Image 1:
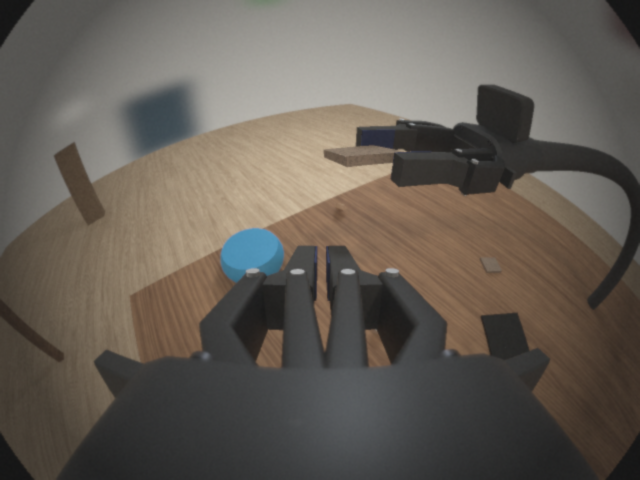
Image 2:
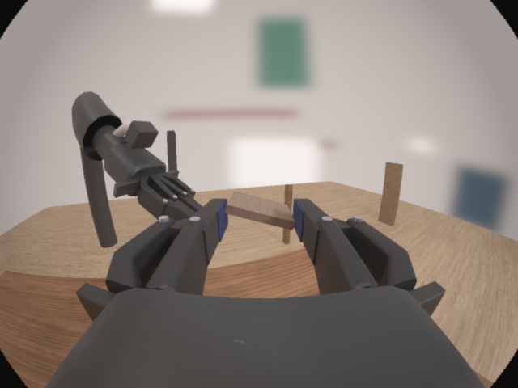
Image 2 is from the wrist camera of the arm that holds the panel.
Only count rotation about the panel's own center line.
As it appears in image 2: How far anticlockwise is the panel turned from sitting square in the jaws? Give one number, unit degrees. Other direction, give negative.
-15.3
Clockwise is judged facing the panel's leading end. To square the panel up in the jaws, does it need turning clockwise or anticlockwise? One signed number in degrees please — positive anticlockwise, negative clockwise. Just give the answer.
-15.3
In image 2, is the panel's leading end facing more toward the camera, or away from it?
Away
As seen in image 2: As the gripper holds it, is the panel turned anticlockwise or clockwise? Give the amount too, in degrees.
Clockwise, 15.3 degrees
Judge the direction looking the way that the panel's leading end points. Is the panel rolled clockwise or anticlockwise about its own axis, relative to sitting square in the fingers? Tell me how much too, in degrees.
Clockwise, 15.3 degrees
